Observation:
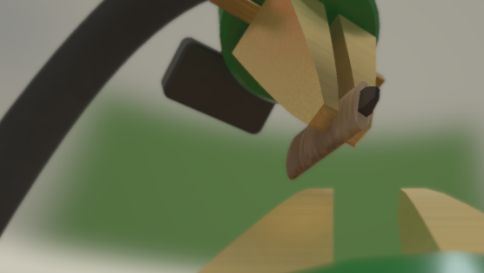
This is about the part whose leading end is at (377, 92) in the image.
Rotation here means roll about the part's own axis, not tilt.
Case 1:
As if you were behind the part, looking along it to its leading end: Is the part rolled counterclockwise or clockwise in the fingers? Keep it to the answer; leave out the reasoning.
counterclockwise
